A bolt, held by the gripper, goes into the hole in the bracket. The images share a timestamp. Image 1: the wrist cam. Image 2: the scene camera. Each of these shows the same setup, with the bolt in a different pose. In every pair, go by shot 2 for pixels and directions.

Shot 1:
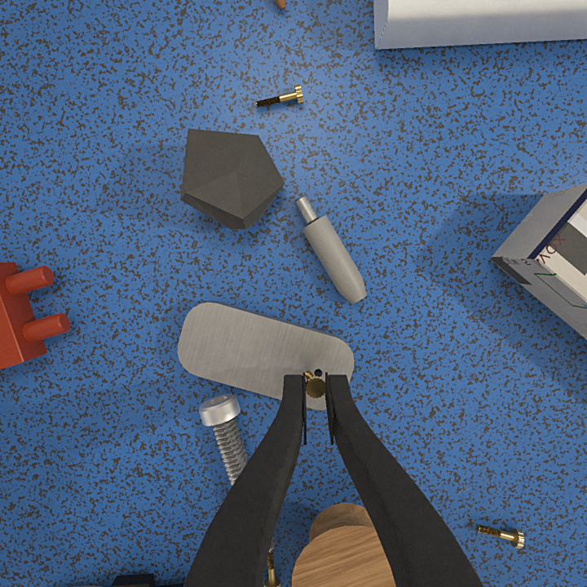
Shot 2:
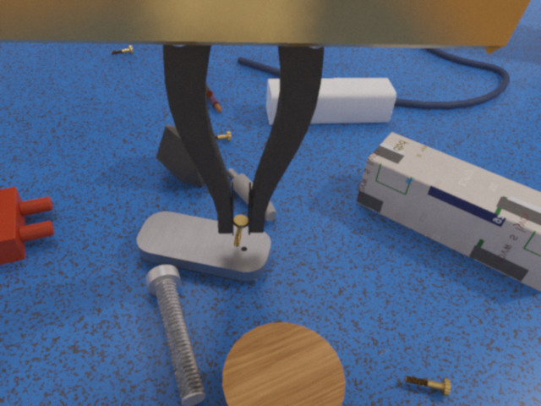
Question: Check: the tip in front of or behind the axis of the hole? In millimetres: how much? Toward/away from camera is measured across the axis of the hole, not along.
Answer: Behind, 0.2 mm

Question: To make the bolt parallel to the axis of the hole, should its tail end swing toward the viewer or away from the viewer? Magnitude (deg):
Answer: 0°
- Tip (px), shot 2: (236, 244)
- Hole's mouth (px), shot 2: (244, 248)
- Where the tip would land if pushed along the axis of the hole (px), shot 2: (236, 248)

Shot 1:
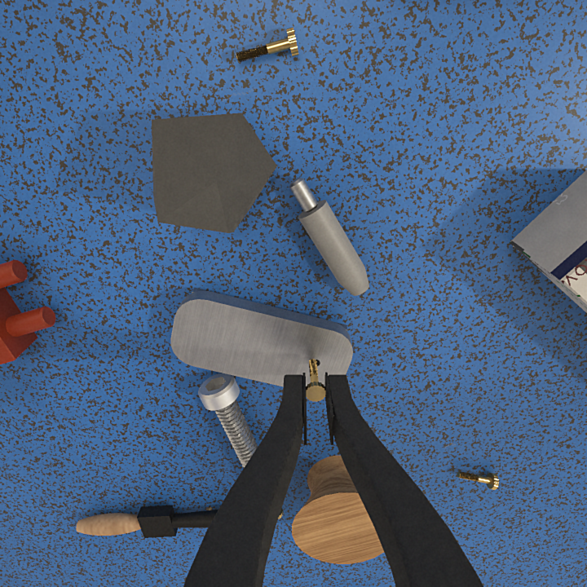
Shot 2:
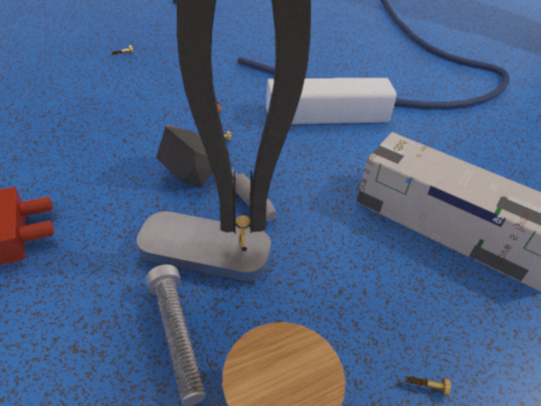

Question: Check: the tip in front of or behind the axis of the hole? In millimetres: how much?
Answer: Behind, 1.6 mm

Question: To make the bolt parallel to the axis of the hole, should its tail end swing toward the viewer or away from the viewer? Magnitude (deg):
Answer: Away, 2°
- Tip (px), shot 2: (241, 244)
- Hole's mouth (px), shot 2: (244, 248)
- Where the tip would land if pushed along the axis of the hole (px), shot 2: (241, 246)

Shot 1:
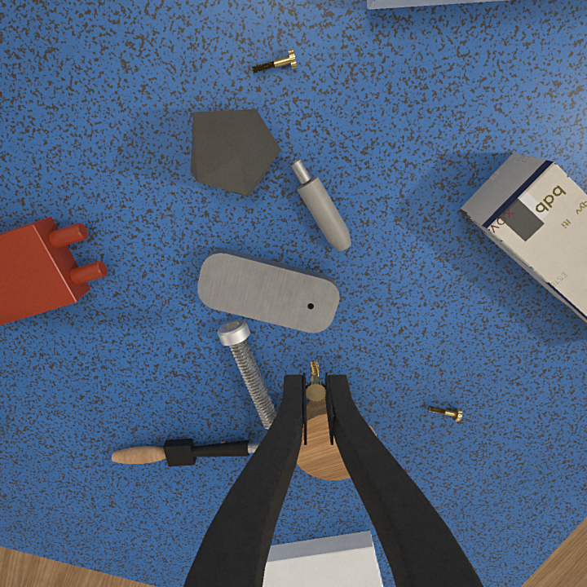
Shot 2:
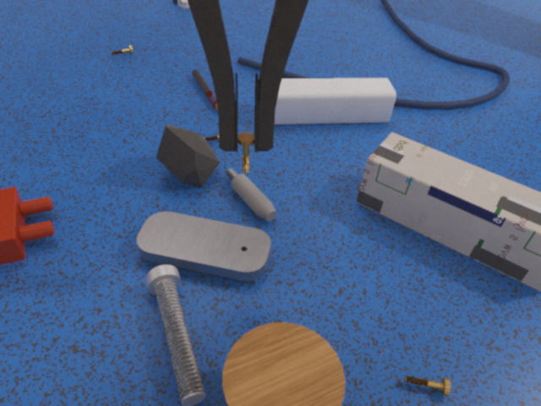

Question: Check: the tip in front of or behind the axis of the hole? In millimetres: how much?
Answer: 0.0 mm

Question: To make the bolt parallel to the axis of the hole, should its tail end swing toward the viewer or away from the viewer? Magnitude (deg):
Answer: 0°
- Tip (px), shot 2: (245, 171)
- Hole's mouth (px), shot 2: (244, 248)
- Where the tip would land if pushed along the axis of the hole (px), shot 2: (244, 248)

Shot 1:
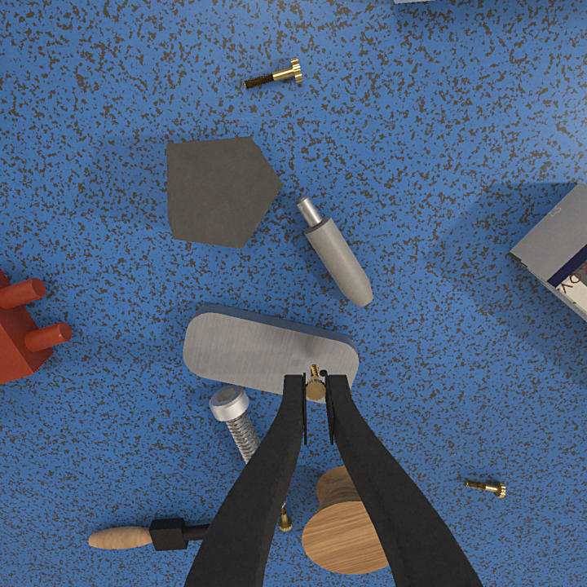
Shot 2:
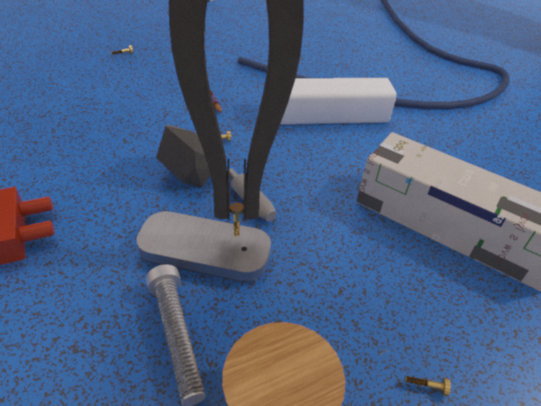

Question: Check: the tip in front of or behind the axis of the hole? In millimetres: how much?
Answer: Behind, 5.5 mm

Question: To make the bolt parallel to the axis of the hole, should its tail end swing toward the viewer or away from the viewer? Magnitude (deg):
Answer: Toward, 7°
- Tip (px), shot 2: (236, 234)
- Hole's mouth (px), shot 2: (244, 248)
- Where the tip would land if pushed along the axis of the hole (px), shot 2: (236, 240)

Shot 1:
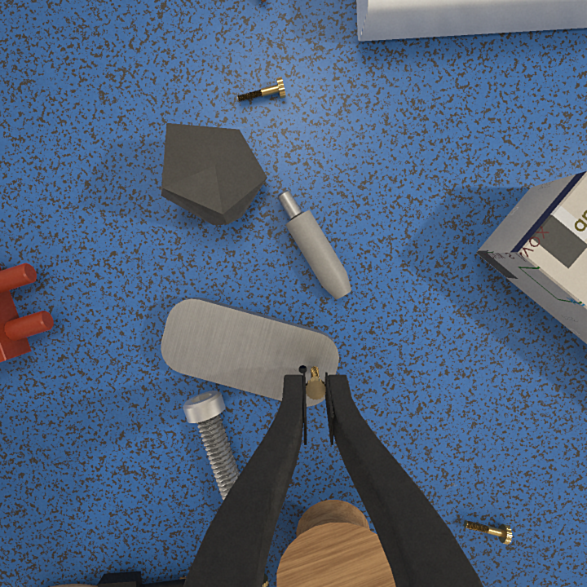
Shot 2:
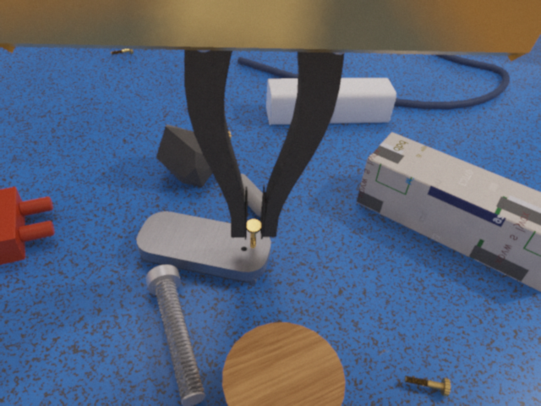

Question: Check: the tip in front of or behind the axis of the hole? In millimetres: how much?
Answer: Behind, 0.6 mm

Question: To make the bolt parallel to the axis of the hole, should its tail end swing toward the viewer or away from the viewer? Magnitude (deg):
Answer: Away, 7°
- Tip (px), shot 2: (253, 245)
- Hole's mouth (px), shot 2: (244, 248)
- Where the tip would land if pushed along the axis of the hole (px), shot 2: (252, 248)
